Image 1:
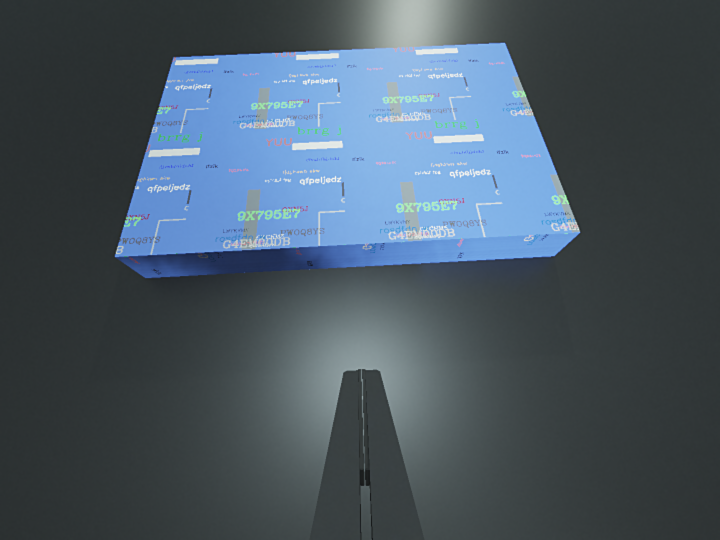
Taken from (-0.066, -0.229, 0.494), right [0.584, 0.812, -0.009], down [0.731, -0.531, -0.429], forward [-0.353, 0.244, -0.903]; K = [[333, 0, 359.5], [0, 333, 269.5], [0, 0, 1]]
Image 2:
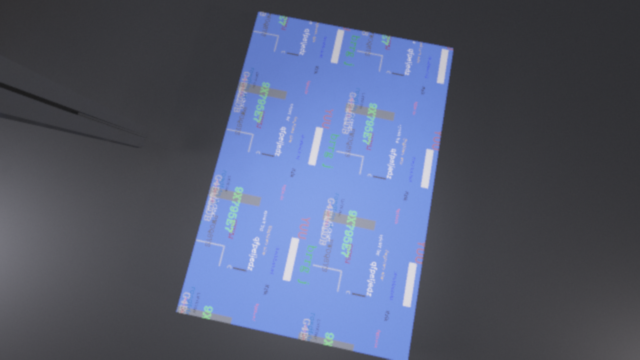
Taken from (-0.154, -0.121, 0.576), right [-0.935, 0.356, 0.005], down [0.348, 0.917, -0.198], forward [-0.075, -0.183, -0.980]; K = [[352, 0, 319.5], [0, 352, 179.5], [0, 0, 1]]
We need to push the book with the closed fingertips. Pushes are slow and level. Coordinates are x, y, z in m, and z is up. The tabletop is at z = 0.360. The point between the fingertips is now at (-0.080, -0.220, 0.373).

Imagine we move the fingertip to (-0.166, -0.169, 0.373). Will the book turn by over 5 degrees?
No
